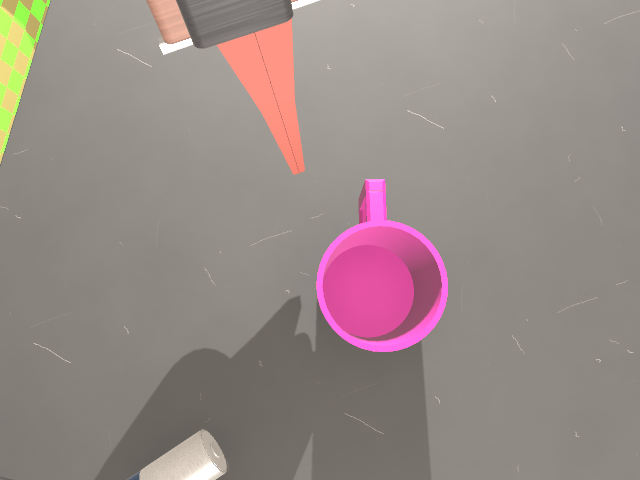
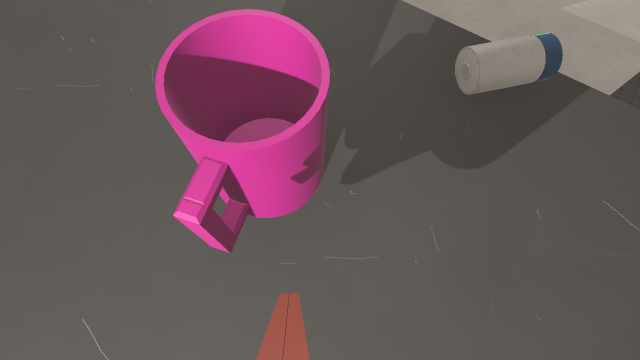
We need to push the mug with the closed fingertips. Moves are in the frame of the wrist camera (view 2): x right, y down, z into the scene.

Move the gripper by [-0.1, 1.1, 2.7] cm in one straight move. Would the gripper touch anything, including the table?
No.
